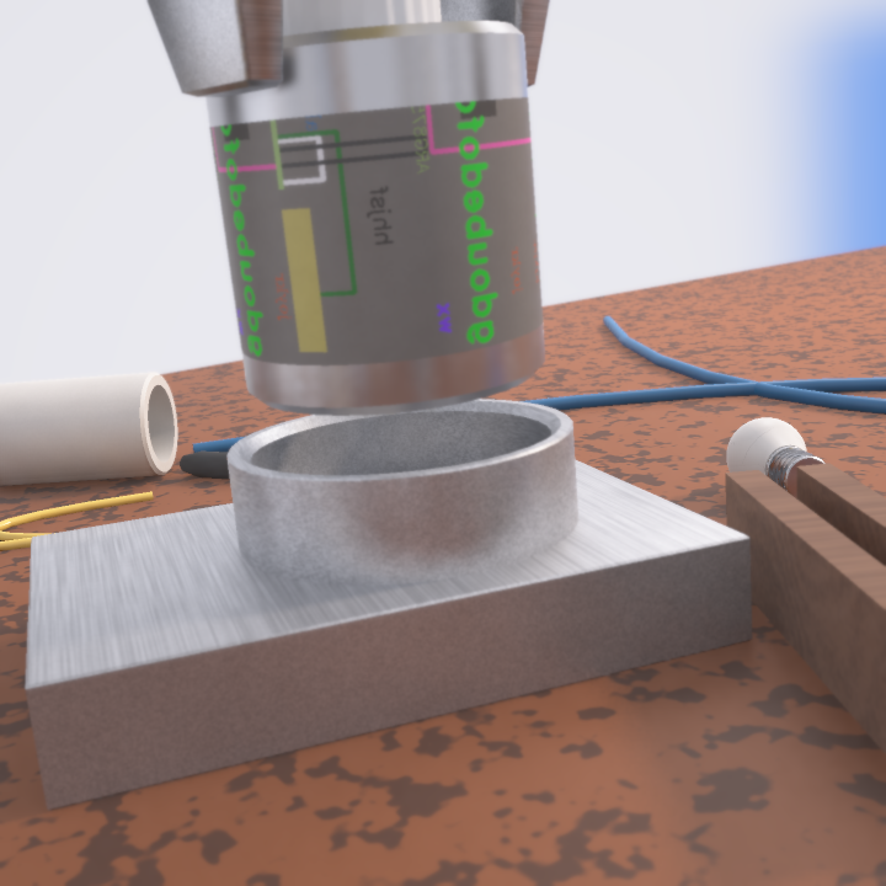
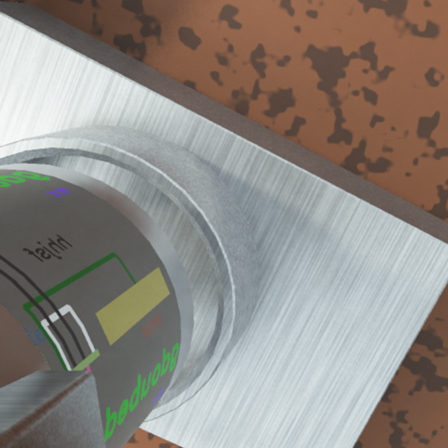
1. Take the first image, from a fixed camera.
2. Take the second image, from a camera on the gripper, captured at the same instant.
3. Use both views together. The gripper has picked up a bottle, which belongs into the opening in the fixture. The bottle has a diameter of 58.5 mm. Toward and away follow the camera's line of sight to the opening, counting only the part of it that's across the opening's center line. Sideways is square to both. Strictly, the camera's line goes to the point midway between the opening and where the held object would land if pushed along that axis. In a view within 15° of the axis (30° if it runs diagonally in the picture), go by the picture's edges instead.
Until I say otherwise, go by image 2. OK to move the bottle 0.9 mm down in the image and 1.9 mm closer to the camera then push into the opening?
No. That move goes the wrong way. Tilt the bottle's back end 3° farther from the camera, pivoting on its leading end. Shift the bottle 0.9 mm down in the image and 1.9 mm farther from the camera. Then guide it straight in.
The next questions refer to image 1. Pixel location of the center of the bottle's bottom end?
(397, 378)
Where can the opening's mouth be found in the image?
(400, 433)
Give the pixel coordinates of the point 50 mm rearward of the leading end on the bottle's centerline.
(370, 115)
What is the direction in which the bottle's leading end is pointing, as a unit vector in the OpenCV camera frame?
[0.09, 0.96, 0.28]
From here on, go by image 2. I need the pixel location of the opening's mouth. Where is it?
(78, 291)
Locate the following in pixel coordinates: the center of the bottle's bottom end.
(51, 303)
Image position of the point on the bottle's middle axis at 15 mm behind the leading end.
(7, 331)
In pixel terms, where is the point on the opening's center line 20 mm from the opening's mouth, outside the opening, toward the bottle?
(21, 328)
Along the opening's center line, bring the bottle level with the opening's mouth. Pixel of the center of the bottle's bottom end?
(82, 284)
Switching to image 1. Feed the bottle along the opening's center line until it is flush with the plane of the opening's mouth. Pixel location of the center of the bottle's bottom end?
(403, 435)
